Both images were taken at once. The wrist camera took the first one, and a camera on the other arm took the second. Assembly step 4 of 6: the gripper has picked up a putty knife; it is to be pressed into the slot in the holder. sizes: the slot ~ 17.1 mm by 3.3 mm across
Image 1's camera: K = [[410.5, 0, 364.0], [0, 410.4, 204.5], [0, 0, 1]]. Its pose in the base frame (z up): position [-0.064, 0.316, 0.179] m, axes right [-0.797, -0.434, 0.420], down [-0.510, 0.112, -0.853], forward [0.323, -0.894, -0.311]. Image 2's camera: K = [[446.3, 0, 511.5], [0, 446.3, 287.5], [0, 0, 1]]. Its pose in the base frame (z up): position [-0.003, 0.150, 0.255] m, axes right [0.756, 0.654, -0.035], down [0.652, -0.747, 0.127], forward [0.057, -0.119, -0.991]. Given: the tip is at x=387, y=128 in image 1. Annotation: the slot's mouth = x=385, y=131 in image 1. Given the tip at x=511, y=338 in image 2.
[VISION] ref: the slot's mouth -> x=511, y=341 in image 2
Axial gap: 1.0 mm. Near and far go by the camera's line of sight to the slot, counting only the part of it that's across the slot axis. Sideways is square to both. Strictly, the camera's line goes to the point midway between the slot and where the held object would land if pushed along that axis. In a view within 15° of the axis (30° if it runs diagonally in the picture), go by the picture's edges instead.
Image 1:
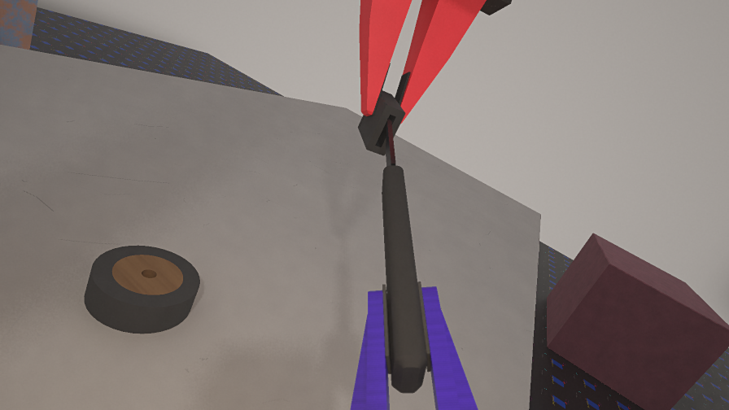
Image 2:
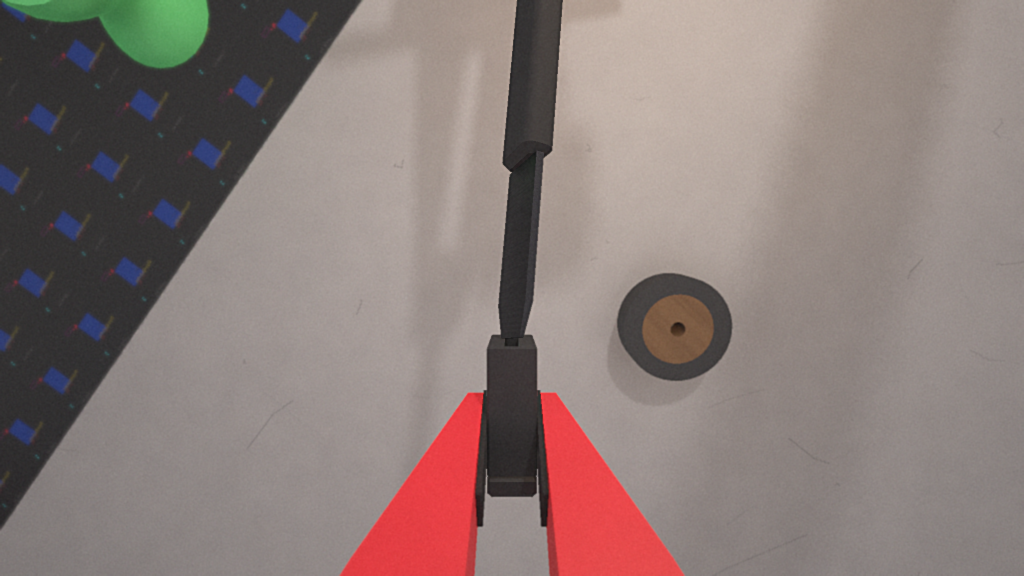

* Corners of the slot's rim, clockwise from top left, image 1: x=390, y=114, x=396, y=116, x=381, y=147, x=375, y=145
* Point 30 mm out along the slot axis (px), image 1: x=399, y=156
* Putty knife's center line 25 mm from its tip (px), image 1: x=390, y=156
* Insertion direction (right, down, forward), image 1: [-0.15, -0.51, 0.85]
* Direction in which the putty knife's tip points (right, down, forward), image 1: [0.00, -0.63, 0.78]
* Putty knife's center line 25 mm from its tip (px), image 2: x=520, y=234
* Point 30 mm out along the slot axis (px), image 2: x=511, y=213
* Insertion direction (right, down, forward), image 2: [0.00, 1.00, 0.02]
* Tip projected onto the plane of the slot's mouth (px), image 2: x=511, y=342
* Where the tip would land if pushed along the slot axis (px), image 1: x=387, y=127

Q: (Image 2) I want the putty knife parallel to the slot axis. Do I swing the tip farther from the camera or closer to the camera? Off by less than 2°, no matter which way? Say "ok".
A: Farther

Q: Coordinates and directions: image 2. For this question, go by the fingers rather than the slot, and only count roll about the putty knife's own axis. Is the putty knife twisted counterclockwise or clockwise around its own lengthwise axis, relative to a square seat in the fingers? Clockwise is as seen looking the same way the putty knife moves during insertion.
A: Clockwise

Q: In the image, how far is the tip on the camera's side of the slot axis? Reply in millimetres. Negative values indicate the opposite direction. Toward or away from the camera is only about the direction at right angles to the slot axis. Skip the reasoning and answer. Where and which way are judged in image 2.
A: 2.0

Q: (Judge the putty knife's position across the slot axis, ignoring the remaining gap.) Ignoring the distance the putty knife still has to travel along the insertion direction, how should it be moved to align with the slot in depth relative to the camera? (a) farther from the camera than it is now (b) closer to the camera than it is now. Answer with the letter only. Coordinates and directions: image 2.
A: a

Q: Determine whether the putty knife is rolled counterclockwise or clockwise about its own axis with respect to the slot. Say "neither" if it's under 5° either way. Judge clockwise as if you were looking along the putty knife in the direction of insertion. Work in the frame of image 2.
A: Counterclockwise

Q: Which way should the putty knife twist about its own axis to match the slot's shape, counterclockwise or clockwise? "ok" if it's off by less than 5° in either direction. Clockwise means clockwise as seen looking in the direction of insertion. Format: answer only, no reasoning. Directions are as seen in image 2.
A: Clockwise

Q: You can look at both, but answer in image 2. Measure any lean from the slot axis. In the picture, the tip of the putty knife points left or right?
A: left

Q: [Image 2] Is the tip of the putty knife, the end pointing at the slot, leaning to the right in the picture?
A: No
